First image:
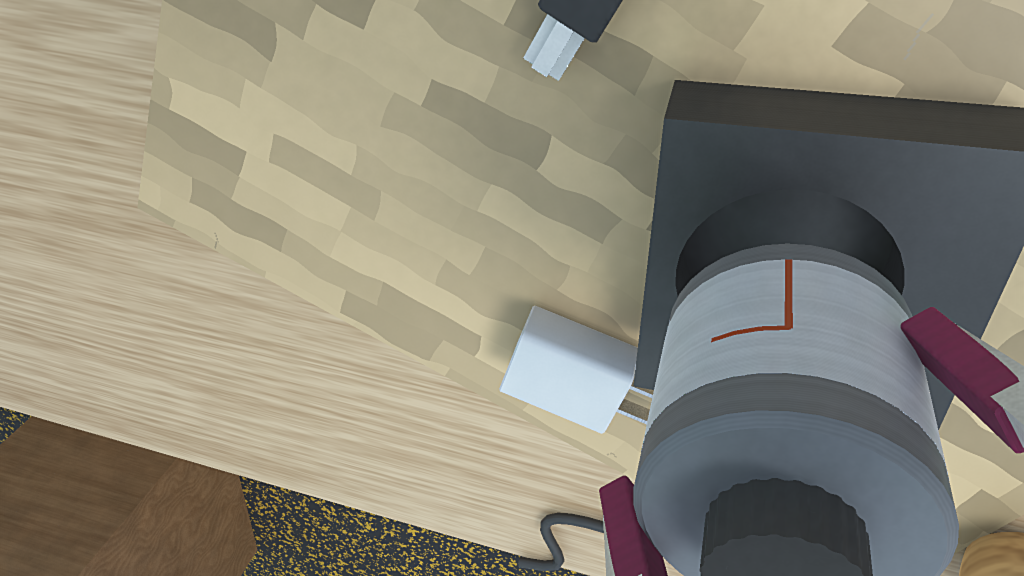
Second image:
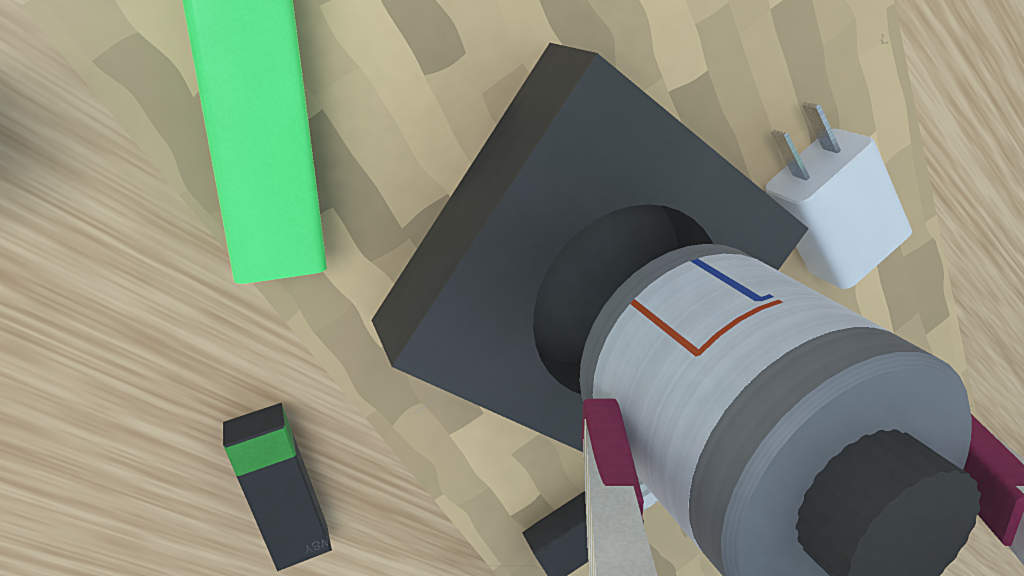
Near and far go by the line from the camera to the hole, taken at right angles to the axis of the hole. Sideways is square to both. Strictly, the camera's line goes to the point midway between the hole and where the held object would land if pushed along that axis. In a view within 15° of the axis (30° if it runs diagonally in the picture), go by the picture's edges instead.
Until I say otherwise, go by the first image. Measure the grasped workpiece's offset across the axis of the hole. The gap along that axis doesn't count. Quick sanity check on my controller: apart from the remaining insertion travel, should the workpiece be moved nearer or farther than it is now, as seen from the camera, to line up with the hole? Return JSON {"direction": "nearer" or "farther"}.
{"direction": "farther"}

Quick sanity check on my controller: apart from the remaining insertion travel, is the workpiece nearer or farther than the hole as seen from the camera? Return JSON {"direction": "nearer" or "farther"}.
{"direction": "nearer"}
